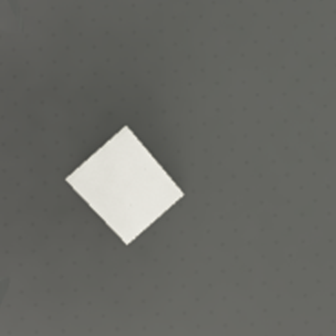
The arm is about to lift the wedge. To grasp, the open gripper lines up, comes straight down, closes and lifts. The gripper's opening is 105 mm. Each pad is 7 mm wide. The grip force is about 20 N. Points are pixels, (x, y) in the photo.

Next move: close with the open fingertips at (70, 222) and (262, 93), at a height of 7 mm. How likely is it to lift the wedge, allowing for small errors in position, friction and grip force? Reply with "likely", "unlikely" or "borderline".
likely
